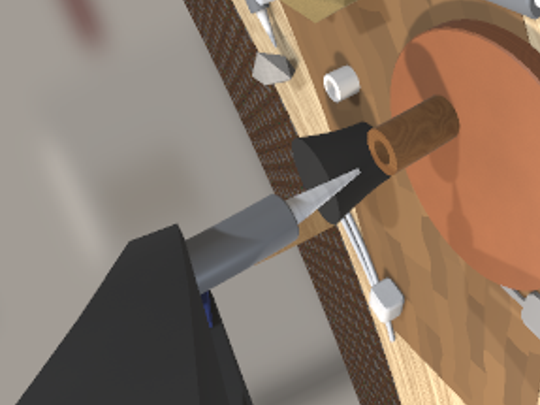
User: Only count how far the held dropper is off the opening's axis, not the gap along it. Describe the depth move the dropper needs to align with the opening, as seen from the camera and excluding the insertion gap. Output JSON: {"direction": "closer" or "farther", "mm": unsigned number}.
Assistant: {"direction": "farther", "mm": 10.7}
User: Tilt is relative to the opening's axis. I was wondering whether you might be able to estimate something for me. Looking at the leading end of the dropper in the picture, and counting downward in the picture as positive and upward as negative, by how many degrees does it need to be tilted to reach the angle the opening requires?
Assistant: +3.8°
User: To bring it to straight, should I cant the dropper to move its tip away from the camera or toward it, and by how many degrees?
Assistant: Tip toward the camera, 9.7°
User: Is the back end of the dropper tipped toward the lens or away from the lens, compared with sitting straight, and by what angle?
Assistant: Toward the lens, 9.7°
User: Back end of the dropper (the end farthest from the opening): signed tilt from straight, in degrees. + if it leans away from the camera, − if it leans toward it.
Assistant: -9.7°
